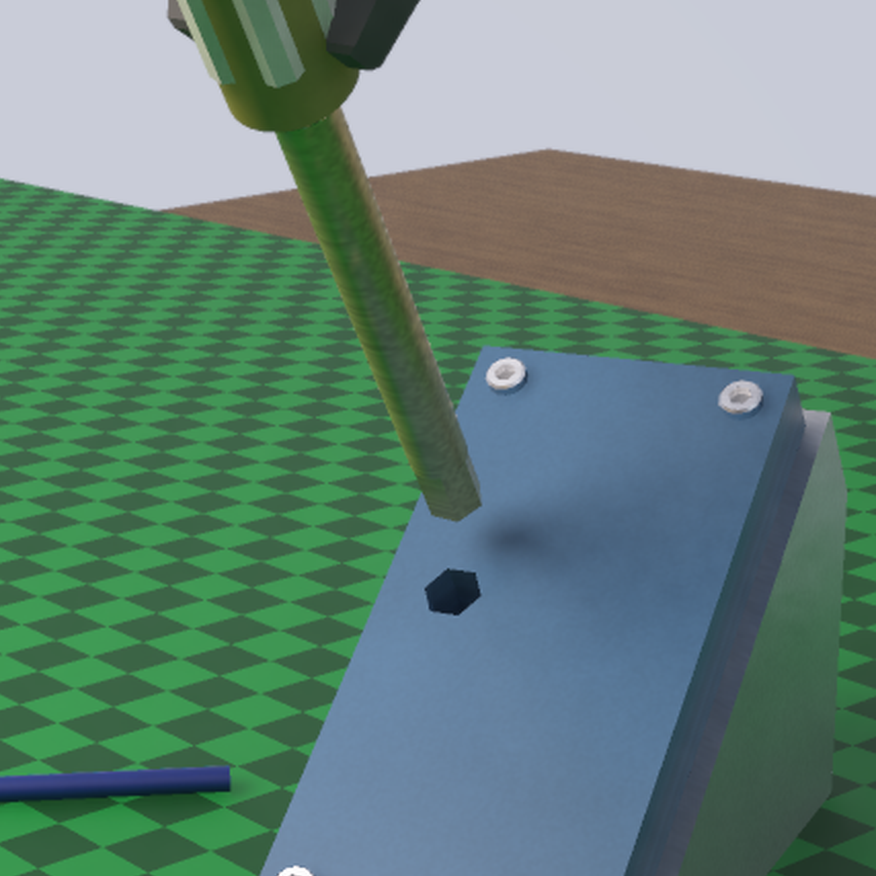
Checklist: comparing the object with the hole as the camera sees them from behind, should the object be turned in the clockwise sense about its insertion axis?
No
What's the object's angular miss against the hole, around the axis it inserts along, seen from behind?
6 degrees clockwise
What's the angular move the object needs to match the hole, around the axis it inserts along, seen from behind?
6 degrees counterclockwise
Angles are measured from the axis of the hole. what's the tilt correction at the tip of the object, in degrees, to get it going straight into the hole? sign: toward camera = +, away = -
+3°
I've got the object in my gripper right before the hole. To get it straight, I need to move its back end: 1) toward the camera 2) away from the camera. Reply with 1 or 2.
2
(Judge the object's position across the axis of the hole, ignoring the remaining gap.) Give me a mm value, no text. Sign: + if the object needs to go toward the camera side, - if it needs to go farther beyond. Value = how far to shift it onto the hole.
6.9
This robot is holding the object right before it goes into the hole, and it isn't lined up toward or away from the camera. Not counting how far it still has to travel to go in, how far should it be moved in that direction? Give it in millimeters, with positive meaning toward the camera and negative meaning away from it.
+6.9 mm
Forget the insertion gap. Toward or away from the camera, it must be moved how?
Toward the camera
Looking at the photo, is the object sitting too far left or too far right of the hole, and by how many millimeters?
Too far right, 4.8 mm
